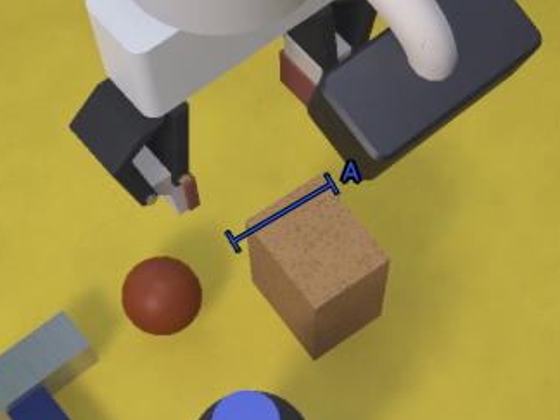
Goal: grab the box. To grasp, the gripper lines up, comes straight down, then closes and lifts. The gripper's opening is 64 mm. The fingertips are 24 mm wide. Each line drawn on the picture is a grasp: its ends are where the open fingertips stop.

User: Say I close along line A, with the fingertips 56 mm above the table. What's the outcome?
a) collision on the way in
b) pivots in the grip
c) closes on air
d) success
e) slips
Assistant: d
